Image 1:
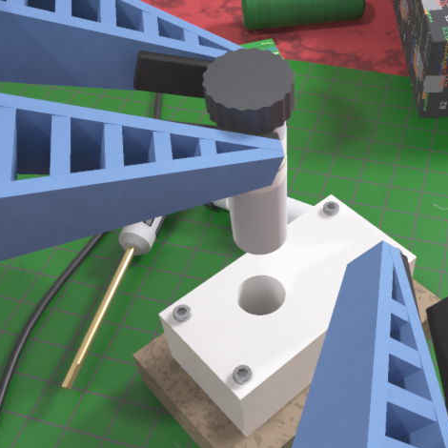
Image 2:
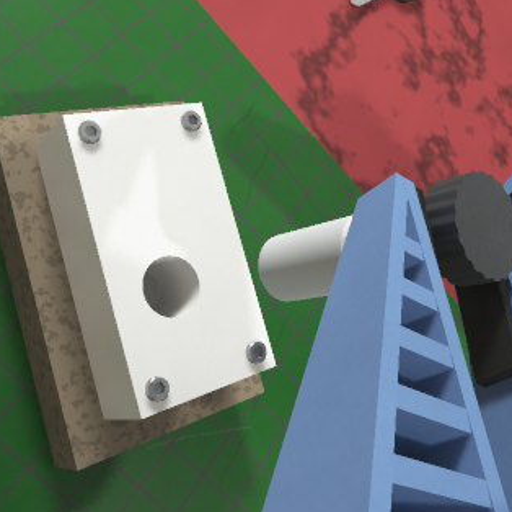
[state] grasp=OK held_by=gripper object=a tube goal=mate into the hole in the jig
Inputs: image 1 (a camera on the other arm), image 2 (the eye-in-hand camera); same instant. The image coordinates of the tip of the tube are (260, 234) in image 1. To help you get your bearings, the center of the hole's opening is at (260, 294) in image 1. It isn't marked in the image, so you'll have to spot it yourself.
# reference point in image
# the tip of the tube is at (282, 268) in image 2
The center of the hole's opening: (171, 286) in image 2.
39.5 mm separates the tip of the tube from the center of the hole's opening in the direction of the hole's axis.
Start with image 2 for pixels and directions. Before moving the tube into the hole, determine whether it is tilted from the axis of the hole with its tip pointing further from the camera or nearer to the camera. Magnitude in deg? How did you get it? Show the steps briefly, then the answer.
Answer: If it were straight, the tube would be seen about 35° from end-on
It's seen about 40° from end-on
Its rear end leans 40 - 35 = 5° further from the camera, so its tip points nearer to the camera
Final answer: nearer, 5°
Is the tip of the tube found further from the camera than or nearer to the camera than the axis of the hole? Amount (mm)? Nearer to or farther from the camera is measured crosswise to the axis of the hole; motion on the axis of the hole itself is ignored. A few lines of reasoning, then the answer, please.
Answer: Image 2: tip at (282, 268), hole at (171, 286)
Image 1: tip at (260, 234), hole at (260, 294)
Let g be the gap along the axis, d the offset away from image 2's camera, and s the offset downward in image 2
s ≈ 4.4 mm
In image 2 it looks 24.0 mm out along the axis: 0.44 g + 0.9 d - 0.02 s = 24.0
In image 1 it looks 16.3 mm out along the axis: 0.59 g - 0.63 d - 0.51 s = 16.3
Solving: g = 39.4 mm, d = 7.5 mm
Final answer: further, 7.5 mm
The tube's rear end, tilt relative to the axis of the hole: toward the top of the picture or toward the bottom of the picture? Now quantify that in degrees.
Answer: down, 4°
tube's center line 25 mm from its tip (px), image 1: (255, 173)
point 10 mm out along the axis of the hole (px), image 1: (259, 276)
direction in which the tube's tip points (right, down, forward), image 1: [0.01, 0.55, 0.84]
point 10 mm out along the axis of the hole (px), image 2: (188, 280)
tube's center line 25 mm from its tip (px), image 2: (362, 251)
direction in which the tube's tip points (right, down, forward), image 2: [-0.64, 0.21, 0.73]
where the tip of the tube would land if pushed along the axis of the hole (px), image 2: (201, 294)
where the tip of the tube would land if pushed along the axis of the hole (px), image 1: (267, 316)
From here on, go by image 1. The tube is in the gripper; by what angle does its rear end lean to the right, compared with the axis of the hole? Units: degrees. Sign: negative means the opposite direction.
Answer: 0
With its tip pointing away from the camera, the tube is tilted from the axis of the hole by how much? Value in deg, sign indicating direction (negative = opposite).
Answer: +6
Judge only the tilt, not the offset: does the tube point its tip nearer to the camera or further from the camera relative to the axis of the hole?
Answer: further
